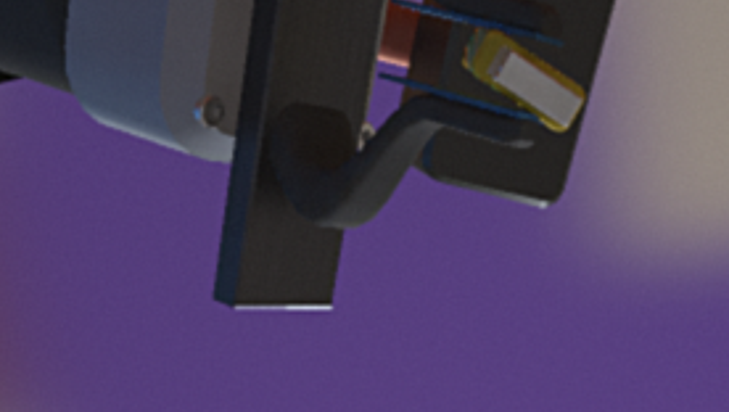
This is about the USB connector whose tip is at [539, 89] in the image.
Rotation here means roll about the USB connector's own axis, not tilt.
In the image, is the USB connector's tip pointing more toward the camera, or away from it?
toward

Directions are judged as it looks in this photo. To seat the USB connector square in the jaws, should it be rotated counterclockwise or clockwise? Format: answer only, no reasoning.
counterclockwise
